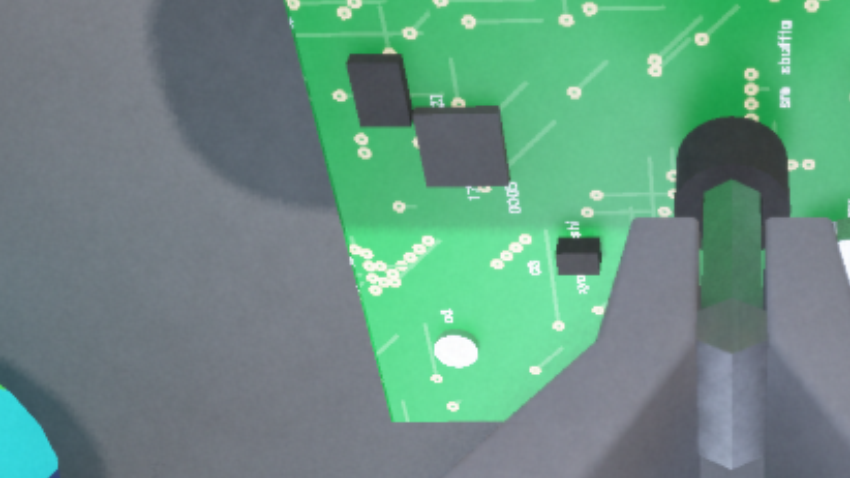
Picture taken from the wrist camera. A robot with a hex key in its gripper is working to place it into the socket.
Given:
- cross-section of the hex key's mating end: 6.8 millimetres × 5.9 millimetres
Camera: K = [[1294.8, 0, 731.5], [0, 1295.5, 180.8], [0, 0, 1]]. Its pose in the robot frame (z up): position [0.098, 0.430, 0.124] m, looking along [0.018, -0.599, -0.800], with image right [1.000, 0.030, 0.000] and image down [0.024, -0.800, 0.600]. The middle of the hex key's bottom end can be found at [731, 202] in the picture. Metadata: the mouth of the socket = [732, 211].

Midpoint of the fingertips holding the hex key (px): [731, 304]
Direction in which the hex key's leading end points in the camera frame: [0.00, -0.60, 0.80]
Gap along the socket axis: 2 mm
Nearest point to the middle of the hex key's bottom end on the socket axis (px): [732, 224]
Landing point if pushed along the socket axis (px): [731, 190]
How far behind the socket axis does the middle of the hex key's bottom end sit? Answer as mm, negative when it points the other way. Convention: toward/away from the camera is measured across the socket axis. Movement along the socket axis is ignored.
-3
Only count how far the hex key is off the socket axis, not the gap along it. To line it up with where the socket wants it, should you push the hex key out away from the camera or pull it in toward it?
Push out
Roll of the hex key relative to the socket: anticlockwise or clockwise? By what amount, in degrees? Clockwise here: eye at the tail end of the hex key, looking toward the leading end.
1 degree clockwise
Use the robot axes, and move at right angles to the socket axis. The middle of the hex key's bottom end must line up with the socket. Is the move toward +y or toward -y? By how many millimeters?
3 mm -y
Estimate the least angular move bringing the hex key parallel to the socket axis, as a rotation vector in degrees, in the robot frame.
[0, 0, 0]
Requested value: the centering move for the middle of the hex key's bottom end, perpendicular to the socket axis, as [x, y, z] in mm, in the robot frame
[0.1, -3.0, 0.0]
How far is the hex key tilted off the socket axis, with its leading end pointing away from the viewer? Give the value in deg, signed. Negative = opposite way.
0
